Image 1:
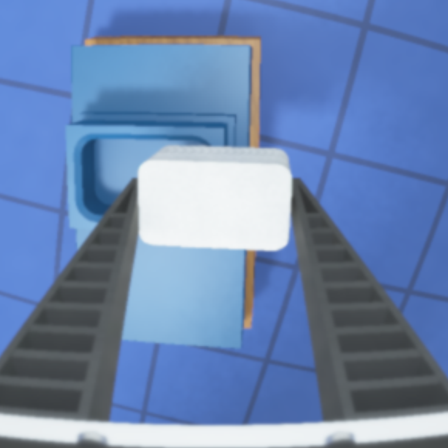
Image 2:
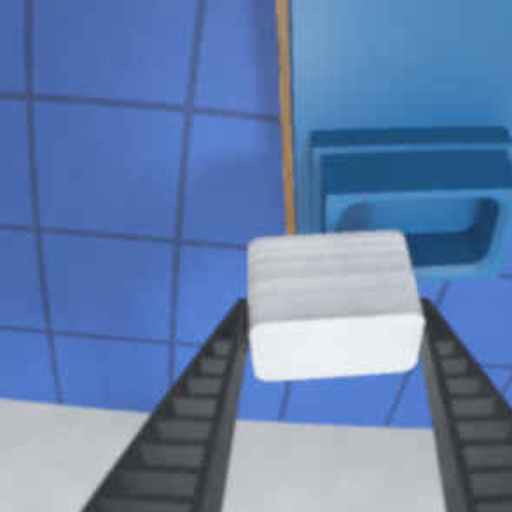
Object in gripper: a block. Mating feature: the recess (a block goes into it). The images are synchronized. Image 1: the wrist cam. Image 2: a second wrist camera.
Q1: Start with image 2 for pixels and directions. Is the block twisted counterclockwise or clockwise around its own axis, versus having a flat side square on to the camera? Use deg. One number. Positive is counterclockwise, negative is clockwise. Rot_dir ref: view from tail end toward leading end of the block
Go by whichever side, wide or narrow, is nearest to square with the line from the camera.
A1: -5
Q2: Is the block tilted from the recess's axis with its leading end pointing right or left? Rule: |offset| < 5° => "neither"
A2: neither
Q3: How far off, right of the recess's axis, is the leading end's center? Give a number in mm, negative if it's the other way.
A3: -24
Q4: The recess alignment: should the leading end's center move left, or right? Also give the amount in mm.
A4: 24 mm right
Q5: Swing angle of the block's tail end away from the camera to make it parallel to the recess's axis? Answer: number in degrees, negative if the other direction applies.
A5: 0
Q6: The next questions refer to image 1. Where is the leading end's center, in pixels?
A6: (222, 183)
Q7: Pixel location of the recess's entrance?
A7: (142, 180)
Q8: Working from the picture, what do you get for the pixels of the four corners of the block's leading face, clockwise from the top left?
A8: (158, 144), (289, 148), (285, 221), (158, 216)
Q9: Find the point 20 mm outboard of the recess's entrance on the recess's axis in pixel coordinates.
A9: (125, 195)
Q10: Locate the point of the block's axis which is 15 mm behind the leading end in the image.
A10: (217, 195)
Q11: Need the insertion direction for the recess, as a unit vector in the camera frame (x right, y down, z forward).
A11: [0.10, -0.21, 0.97]
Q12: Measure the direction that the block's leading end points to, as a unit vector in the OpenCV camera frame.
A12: [0.10, -0.21, 0.97]
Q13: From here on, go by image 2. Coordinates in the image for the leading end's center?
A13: (326, 264)
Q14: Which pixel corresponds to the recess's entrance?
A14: (421, 240)
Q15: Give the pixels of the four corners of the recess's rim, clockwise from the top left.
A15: (344, 208), (505, 202), (487, 268), (341, 277)
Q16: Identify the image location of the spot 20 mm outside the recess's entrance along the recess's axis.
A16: (437, 300)
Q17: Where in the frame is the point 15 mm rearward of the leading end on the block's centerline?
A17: (332, 312)
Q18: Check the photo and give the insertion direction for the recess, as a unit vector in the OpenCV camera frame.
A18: [-0.10, -0.77, 0.63]
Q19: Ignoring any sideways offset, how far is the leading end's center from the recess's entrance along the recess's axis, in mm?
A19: 5 mm
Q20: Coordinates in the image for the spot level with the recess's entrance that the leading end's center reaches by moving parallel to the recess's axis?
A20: (324, 248)
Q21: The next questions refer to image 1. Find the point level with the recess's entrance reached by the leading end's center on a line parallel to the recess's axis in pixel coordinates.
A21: (224, 179)
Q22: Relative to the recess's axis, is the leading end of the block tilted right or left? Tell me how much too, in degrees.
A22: 0°
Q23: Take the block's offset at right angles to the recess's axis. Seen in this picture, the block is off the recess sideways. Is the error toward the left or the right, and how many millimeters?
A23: Toward the right, 24 mm
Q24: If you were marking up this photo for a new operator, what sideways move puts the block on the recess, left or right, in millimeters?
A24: Left, 24 mm
